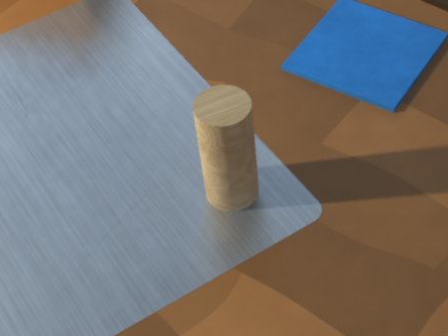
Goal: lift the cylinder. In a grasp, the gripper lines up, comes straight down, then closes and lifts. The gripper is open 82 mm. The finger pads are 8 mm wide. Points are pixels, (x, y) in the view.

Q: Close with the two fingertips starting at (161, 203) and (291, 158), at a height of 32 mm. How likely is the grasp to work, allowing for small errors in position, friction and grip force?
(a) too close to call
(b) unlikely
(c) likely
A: b
